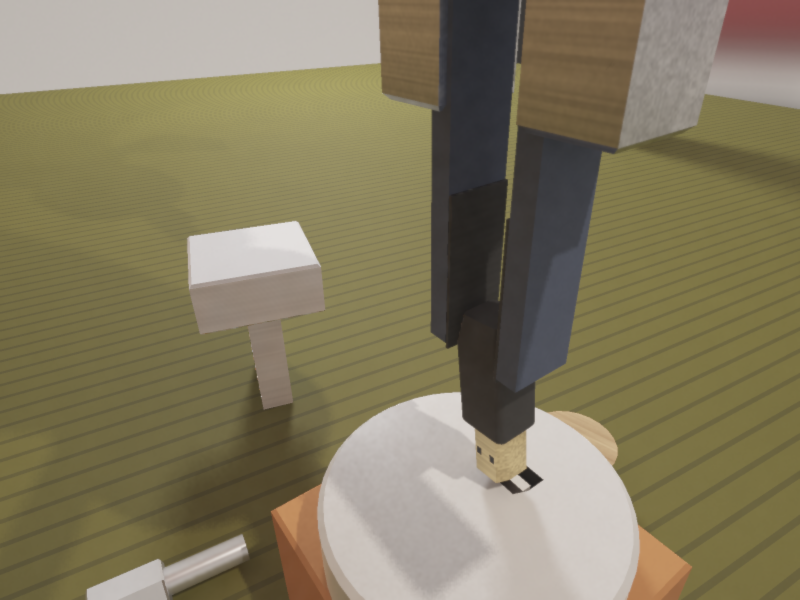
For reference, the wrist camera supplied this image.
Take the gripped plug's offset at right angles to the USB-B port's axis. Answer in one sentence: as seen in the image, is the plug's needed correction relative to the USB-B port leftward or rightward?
Its needed correction is rightward.

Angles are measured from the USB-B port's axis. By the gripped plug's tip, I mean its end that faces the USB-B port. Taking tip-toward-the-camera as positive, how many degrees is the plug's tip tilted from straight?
2 degrees

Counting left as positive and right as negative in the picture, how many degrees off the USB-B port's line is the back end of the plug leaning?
6°

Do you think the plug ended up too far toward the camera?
Yes

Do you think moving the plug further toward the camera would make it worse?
Yes
